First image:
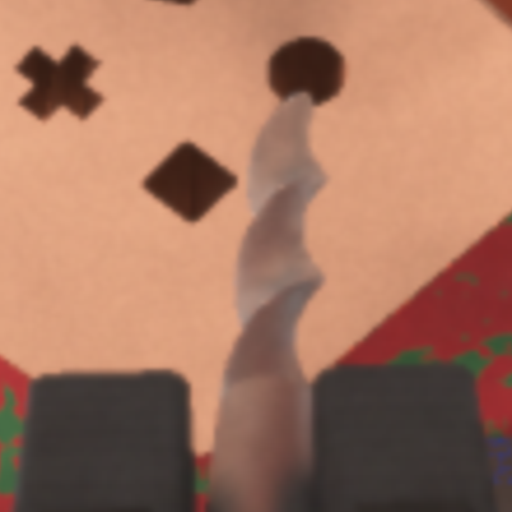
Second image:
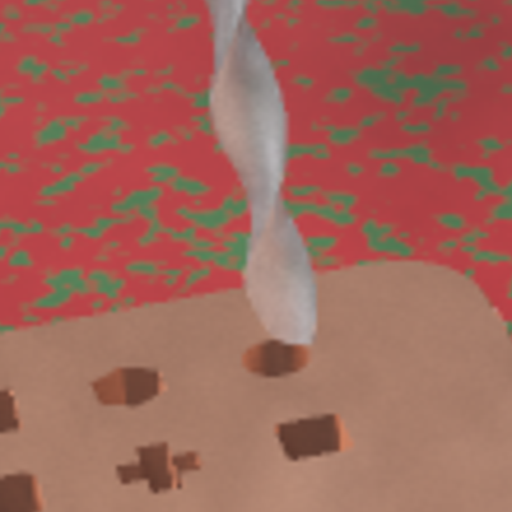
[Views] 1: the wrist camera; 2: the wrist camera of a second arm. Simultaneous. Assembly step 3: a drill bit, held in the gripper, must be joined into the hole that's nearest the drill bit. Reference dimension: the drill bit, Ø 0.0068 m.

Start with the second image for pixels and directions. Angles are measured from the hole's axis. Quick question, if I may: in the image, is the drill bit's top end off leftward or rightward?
It is off 5.4° leftward.
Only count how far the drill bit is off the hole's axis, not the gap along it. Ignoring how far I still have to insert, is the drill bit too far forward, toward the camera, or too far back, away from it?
It's too far forward.
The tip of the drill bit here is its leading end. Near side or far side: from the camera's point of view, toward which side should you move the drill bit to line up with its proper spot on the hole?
Far side
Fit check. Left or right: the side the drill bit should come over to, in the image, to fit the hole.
Left
